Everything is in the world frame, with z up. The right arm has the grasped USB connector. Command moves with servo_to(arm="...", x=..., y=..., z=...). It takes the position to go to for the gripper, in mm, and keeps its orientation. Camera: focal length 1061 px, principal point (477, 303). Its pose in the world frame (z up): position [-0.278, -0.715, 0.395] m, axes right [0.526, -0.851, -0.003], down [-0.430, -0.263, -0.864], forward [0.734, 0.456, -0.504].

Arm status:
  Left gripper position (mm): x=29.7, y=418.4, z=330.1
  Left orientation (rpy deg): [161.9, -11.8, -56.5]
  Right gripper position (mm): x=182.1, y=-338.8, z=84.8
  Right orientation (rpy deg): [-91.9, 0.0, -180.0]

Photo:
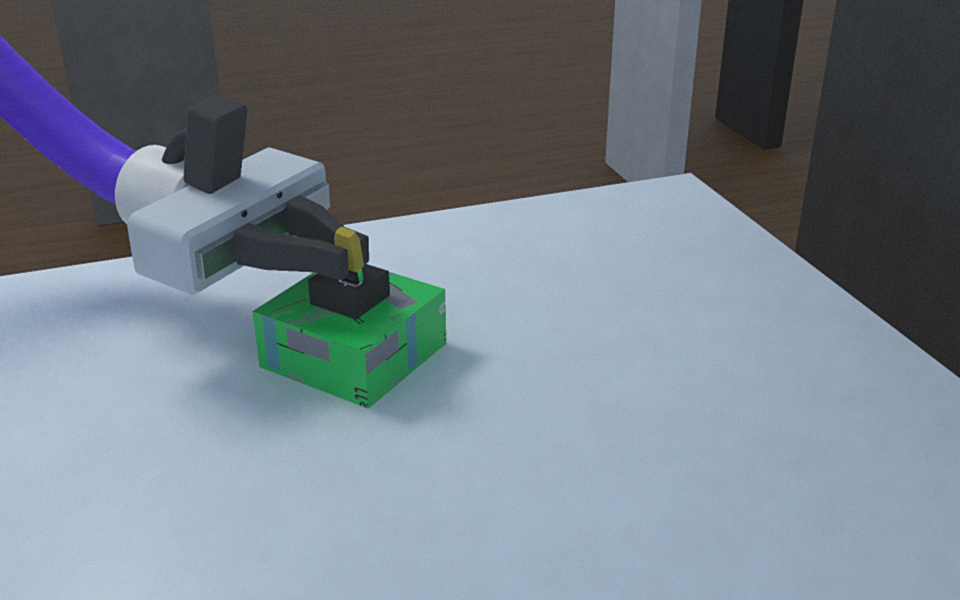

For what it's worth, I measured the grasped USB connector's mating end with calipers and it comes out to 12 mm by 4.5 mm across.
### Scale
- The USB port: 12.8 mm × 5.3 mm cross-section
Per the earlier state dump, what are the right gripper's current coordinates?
x=182.1, y=-338.8, z=84.8
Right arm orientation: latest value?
[-91.9, 0.0, -180.0]
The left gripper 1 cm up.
servo_to(arm="left", x=29.7, y=418.4, z=340.1)
